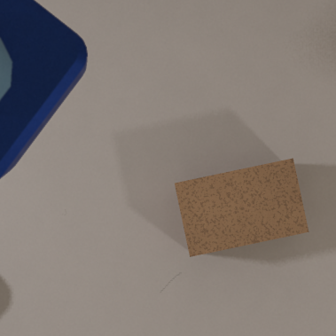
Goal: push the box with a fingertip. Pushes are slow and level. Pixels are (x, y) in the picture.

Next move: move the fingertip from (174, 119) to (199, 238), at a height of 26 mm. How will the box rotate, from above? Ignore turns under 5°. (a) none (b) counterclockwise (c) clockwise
b
